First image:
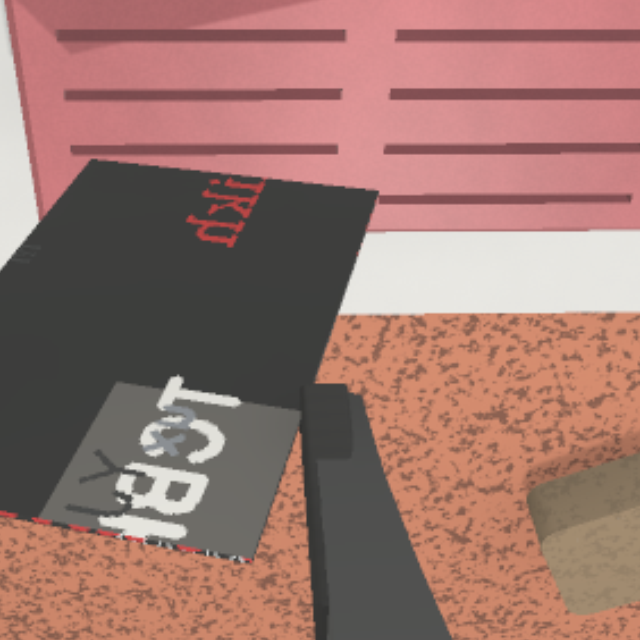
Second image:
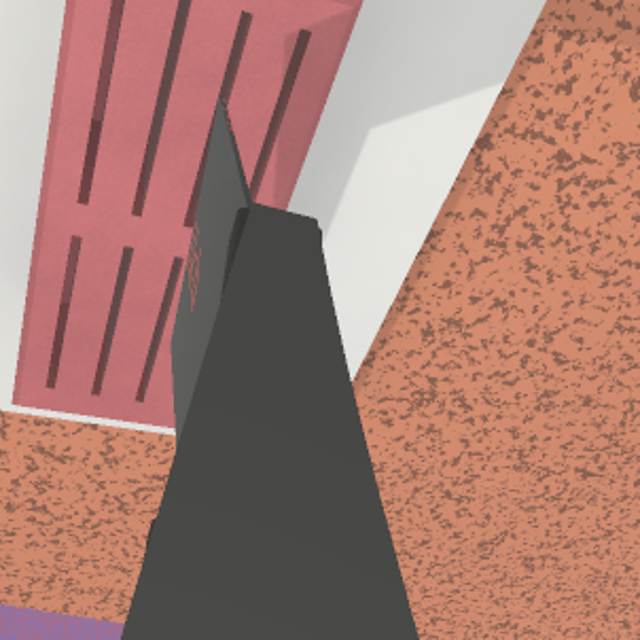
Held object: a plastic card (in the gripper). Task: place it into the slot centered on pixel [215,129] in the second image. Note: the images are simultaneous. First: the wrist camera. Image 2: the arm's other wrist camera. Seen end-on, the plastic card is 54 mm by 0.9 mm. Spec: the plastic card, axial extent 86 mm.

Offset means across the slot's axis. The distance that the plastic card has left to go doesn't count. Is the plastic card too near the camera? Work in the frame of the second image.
No
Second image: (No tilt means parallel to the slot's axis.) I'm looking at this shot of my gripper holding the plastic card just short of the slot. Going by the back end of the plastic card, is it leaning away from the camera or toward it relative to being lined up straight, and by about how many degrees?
Toward the camera, 15.9°
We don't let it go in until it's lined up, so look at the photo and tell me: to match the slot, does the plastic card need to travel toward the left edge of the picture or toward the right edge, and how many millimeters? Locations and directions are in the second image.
Toward the right edge, 3.4 mm
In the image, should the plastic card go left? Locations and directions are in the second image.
No
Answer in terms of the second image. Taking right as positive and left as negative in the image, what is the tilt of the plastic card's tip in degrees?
-3.8°
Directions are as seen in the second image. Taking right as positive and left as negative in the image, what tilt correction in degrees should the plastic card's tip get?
3.8°
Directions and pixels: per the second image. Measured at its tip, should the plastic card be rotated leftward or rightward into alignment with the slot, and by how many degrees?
Rightward, 3.8°
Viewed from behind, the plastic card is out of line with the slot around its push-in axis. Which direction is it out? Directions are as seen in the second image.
Counterclockwise
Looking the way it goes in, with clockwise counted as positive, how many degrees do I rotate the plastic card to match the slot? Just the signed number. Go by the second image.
+1.9
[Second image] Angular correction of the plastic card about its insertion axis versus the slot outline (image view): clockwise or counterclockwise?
clockwise
